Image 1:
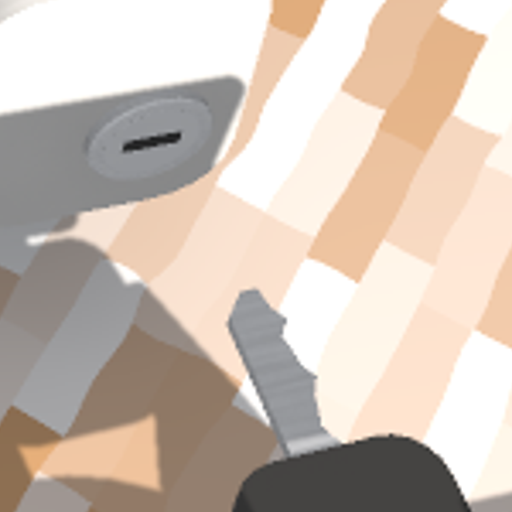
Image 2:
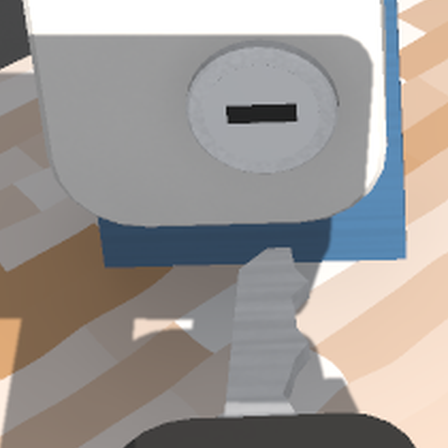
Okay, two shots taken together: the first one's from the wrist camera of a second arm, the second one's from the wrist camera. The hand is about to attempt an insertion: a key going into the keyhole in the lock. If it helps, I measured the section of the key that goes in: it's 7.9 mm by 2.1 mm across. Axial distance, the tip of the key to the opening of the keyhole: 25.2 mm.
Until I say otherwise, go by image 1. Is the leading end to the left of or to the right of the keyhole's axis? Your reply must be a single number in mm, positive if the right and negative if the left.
3.6
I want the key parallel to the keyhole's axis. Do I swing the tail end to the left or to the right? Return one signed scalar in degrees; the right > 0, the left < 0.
-1
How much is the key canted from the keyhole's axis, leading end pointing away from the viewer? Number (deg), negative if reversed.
0
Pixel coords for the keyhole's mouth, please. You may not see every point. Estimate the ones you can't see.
(151, 141)
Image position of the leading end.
(247, 294)
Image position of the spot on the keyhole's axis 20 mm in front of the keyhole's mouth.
(205, 266)
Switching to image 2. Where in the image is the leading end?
(279, 255)
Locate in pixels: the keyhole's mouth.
(261, 113)
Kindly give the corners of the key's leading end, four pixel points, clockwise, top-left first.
(267, 248), (290, 247), (291, 263), (268, 264)
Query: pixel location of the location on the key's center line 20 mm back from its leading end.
(270, 405)
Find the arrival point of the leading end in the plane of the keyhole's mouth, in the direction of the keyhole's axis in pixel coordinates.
(292, 109)
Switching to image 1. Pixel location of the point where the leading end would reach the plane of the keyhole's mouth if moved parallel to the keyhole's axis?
(177, 134)
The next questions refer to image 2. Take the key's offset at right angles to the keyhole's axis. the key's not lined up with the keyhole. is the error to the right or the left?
to the right
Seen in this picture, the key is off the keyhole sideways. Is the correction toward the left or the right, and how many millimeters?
Toward the left, 3.6 mm
